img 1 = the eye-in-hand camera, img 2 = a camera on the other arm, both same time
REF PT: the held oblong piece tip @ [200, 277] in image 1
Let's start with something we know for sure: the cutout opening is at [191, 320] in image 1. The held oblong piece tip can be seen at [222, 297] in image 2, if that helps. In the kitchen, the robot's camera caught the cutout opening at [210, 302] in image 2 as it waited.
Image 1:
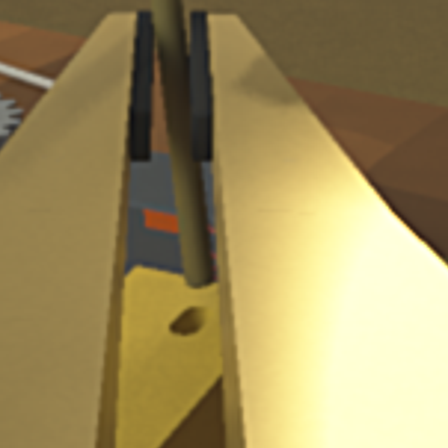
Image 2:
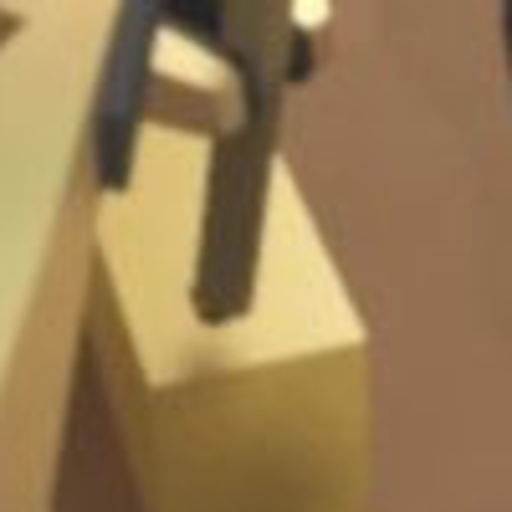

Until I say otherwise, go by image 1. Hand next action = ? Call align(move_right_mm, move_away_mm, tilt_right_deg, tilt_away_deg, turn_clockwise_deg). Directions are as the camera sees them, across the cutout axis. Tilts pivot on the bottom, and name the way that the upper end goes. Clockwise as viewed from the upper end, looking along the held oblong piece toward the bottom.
align(-1.5, -3.6, 4, -7, 28)
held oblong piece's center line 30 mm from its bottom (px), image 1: [173, 57]
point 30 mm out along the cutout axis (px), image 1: [179, 104]
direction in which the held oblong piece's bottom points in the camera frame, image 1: [0.12, 0.99, 0.13]
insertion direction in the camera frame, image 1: [0.05, 0.97, 0.24]
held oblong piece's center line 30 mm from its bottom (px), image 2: [251, 78]
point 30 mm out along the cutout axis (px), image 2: [197, 80]
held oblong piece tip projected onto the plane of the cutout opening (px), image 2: [224, 325]
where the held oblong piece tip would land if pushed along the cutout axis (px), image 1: [201, 305]
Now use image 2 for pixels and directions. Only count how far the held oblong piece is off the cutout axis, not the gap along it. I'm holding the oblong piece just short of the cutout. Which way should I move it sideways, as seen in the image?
Left.
